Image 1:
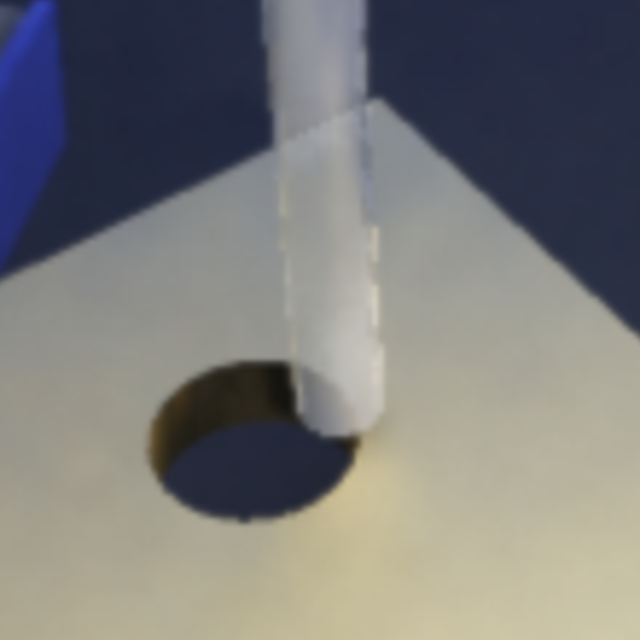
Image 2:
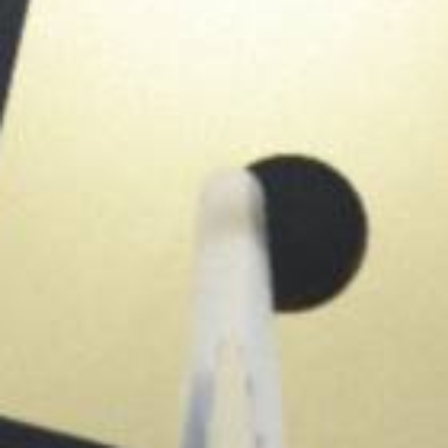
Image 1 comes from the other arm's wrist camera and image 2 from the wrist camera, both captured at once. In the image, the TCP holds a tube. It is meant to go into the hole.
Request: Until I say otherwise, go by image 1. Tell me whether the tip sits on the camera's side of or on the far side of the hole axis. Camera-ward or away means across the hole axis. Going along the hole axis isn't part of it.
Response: far side

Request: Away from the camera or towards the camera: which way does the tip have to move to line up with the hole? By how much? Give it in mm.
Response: 1 mm towards

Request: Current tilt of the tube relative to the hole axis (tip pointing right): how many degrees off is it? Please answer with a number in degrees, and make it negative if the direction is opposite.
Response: 0
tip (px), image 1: [339, 404]
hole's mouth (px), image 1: [254, 438]
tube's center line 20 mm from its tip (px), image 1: [326, 204]
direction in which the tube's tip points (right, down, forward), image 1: [-0.02, 0.72, 0.69]
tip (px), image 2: [230, 199]
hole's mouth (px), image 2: [288, 234]
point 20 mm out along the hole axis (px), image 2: [293, 284]
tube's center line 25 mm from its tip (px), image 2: [230, 258]
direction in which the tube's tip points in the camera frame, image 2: [0.00, -0.38, 0.92]
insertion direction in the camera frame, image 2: [0.01, -0.38, 0.92]
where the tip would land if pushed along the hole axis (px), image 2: [230, 197]
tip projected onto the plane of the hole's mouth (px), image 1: [340, 414]

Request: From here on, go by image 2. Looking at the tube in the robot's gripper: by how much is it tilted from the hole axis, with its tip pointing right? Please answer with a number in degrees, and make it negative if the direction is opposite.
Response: 0

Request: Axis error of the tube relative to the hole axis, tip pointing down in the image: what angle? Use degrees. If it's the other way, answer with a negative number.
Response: 0

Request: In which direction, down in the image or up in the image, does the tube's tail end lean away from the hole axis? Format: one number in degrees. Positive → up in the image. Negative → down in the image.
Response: 0
